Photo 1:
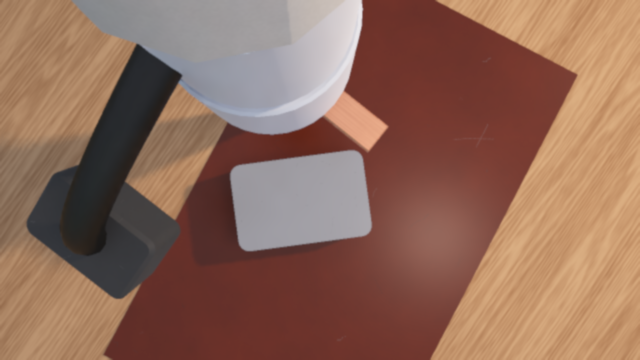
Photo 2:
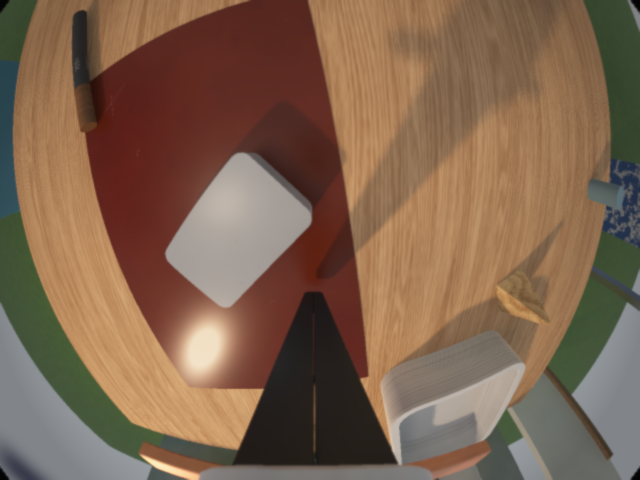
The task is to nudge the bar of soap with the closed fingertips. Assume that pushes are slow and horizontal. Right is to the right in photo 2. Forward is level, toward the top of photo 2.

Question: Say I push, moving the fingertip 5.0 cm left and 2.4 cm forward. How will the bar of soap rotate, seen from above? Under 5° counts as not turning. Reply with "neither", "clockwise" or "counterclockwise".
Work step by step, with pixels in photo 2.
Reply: The push goes from (313, 293) to (238, 263).
In photo 2, it goes mostly left.
The center of mass is at (235, 232).
The push's line passes below the center of mass.
Pushing left, below the center of mass, turns it clockwise.
Answer: clockwise
